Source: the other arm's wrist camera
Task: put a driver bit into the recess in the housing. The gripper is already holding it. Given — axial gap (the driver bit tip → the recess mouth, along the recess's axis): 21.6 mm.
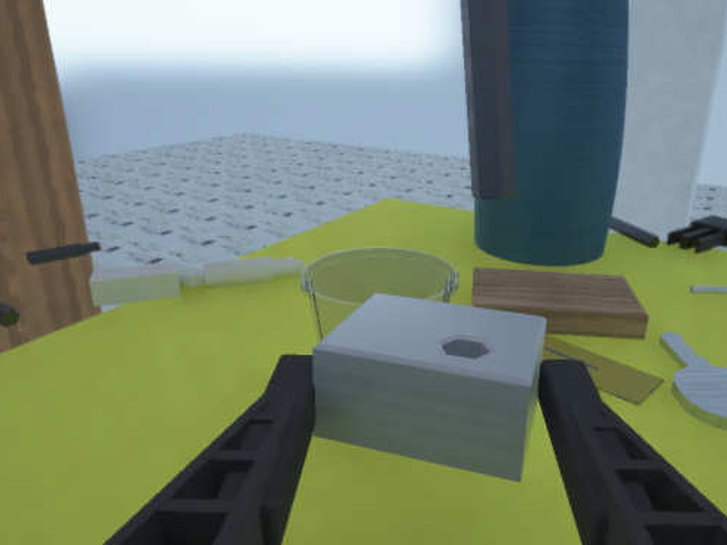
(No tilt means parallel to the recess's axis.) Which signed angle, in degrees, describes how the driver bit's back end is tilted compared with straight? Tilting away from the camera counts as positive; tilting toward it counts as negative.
+6°
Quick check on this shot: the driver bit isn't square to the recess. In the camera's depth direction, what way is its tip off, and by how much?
Toward the camera, 6°
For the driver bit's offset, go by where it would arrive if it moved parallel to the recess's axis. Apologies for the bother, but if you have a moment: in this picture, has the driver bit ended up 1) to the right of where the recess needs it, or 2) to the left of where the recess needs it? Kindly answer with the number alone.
1
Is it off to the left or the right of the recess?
right
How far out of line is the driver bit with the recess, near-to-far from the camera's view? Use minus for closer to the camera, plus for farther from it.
+9.2 mm
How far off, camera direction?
9.2 mm too far from the camera.
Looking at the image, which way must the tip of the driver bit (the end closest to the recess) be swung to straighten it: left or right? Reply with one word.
left
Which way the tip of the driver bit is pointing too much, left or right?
It points too much to the right.
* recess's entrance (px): [465, 346]
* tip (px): [494, 197]
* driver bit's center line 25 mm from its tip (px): [484, 30]
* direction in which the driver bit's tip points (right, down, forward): [0.08, 0.98, 0.17]
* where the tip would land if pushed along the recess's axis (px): [484, 324]
